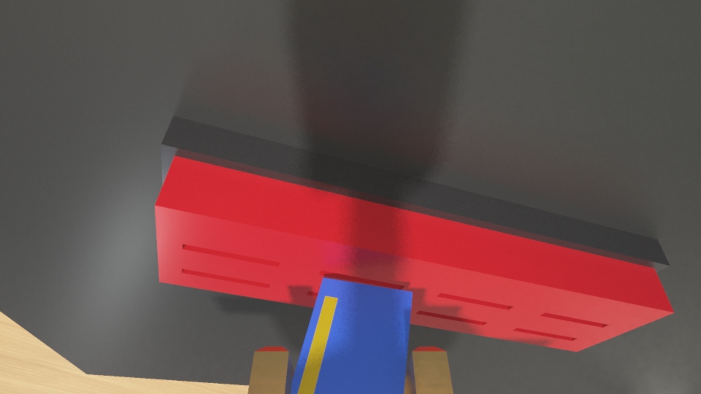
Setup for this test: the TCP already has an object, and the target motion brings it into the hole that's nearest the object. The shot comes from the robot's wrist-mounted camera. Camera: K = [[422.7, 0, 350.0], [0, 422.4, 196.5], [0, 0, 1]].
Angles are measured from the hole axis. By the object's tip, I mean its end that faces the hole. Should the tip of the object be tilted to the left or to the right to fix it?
The tip should be tilted to the left.
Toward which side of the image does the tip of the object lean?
Right
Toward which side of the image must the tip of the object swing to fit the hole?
Left
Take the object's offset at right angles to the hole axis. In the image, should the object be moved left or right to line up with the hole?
Left
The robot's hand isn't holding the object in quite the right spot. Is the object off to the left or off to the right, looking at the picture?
It's off to the right.
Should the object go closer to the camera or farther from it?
Farther
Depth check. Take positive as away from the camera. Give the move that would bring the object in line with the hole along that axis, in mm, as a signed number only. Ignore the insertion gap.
+3
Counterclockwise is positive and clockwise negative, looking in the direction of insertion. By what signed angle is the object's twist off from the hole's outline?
+19°
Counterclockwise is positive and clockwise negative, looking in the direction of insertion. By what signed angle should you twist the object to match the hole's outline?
-19°
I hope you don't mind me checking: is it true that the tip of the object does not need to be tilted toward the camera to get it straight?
No
